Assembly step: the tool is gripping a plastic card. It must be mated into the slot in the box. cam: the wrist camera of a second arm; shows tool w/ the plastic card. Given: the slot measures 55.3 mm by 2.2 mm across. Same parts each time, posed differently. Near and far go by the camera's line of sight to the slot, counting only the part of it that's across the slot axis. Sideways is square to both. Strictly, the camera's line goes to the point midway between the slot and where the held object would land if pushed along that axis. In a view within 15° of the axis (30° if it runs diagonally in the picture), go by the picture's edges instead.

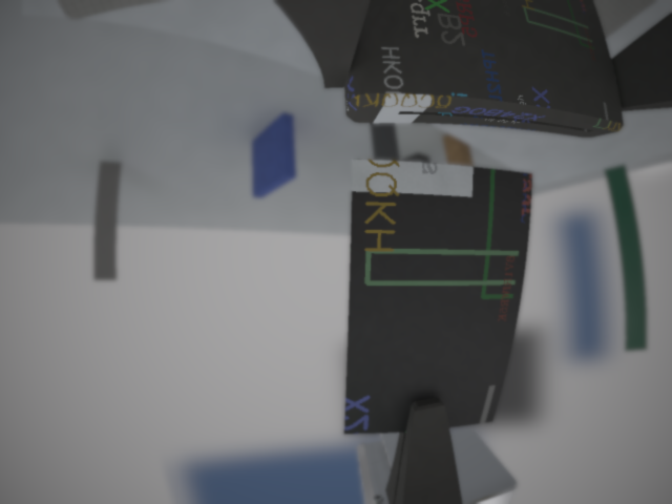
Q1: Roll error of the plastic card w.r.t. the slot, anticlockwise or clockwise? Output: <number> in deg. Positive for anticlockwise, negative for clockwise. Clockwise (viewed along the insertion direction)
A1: 2

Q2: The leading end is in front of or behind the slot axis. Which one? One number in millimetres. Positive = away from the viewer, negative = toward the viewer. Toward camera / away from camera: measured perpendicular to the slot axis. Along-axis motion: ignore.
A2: 12

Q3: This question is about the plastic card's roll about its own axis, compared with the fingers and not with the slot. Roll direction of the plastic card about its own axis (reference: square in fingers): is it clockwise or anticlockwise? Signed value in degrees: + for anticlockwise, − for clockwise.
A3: 1

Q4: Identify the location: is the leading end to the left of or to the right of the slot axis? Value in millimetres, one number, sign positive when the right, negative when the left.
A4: -17

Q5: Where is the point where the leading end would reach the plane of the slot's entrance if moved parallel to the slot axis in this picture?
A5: (448, 133)

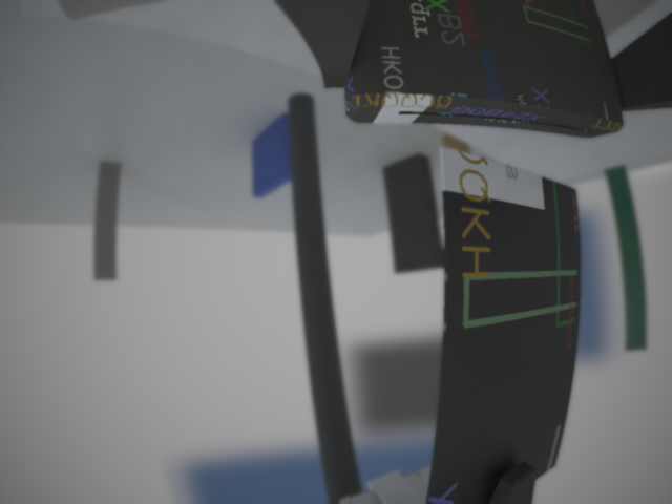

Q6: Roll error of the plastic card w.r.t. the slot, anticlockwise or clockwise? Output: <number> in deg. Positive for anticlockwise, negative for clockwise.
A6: -20

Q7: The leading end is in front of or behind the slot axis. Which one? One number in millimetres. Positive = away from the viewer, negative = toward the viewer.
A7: 2

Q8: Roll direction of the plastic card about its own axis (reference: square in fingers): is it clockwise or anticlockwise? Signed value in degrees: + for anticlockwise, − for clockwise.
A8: 0

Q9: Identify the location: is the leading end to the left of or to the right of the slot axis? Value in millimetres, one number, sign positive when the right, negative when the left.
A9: 2

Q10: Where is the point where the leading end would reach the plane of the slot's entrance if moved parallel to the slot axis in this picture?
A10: (520, 121)

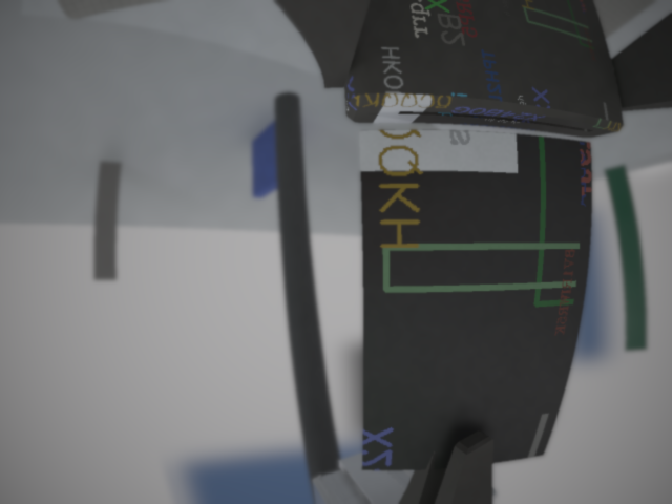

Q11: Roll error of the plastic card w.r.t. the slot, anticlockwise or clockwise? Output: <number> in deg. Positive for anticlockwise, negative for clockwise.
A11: 10

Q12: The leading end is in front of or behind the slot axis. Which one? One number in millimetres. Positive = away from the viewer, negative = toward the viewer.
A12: -9

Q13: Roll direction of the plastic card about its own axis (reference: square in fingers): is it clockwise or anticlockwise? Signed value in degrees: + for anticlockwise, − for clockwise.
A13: 31

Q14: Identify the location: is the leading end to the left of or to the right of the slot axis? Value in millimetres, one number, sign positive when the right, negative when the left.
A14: -6

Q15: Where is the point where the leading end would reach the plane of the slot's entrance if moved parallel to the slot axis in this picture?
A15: (485, 111)

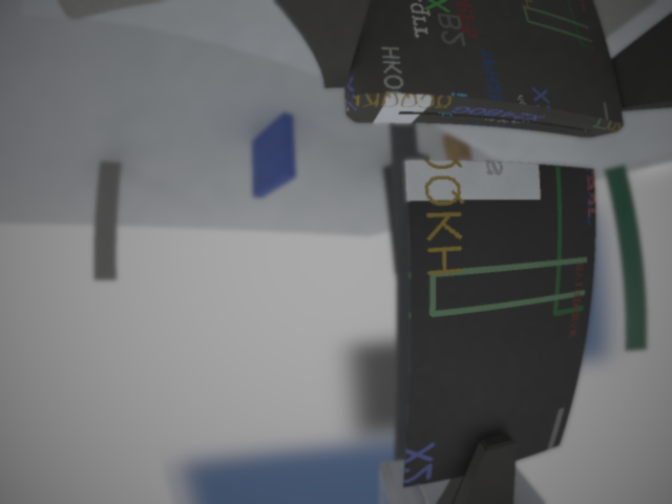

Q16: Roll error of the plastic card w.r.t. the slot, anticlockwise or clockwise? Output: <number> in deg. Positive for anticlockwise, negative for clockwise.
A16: 0

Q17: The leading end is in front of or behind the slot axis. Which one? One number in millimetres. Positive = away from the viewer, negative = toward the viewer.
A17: 0

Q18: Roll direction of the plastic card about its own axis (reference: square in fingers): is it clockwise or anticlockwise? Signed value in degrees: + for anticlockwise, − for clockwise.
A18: 0

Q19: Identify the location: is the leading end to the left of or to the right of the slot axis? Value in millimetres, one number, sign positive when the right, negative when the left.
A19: 0

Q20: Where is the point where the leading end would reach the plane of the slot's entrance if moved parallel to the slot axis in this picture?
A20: (511, 119)
